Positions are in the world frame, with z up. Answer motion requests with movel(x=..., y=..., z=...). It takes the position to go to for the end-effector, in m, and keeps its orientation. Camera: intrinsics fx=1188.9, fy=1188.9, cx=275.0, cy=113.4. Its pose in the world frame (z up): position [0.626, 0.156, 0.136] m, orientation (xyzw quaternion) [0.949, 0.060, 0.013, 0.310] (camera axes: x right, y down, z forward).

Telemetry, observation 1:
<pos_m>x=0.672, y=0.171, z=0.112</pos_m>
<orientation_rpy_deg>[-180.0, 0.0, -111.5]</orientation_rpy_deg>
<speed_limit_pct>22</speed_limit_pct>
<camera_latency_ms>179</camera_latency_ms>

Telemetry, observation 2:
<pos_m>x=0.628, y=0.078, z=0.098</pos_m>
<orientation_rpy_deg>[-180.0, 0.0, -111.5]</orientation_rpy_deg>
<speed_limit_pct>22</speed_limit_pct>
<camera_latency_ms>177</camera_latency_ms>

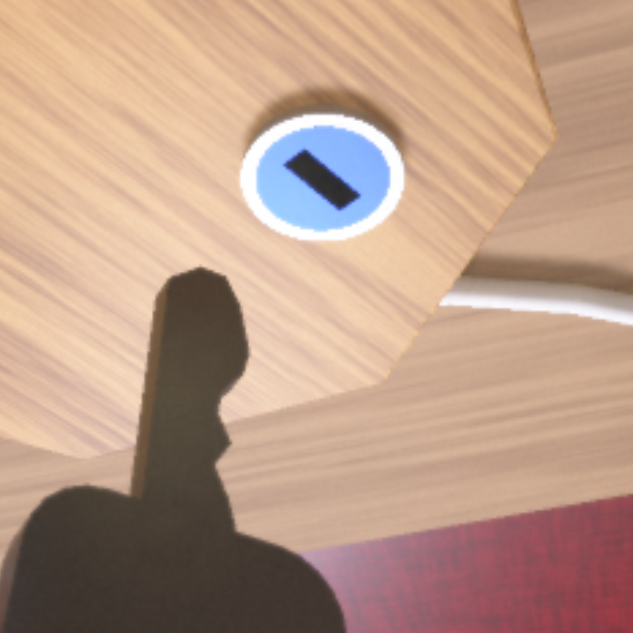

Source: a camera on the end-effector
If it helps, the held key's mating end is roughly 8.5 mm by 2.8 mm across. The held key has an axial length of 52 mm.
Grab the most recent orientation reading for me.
[-180.0, 0.0, -111.5]

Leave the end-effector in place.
movel(x=0.628, y=0.078, z=0.098)

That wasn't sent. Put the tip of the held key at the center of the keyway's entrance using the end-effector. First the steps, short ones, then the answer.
Now at x=0.628, y=0.078, z=0.098
Move by x=0.011, y=-0.002, z=-0.019
x: 0.628 + 0.011 = 0.639
y: 0.078 - 0.002 = 0.076
z: 0.098 - 0.019 = 0.079
Answer: movel(x=0.639, y=0.076, z=0.079)
